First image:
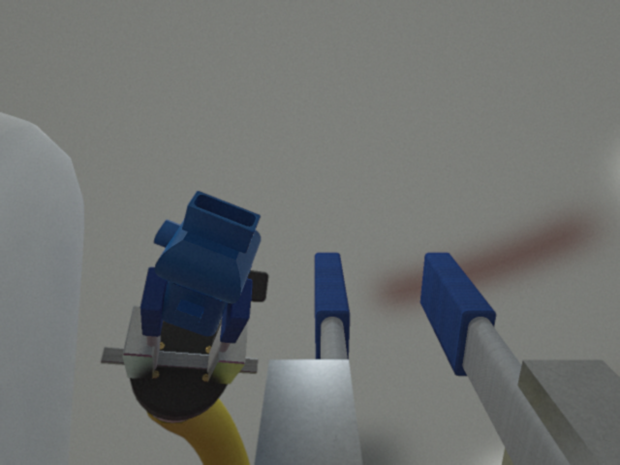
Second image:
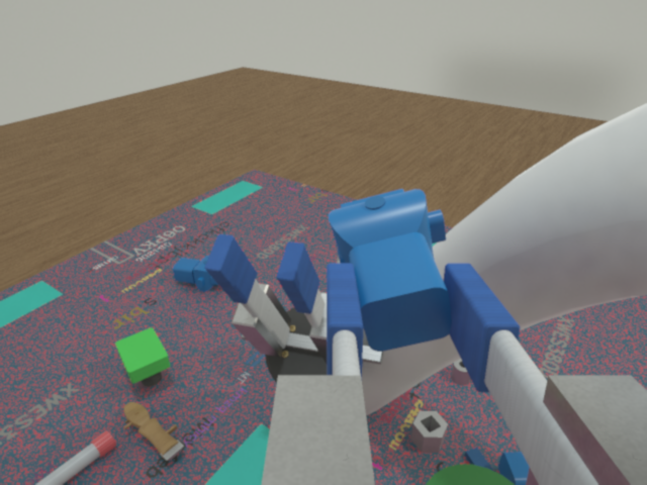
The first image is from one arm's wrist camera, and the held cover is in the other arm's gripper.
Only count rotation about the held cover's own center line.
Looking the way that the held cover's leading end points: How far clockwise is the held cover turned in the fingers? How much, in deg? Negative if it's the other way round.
-14

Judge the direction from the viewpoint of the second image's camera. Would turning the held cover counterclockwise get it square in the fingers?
No

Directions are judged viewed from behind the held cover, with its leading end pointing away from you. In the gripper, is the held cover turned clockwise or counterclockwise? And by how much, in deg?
Counterclockwise, 14°

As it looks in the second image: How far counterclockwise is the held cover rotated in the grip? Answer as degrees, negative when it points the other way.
14
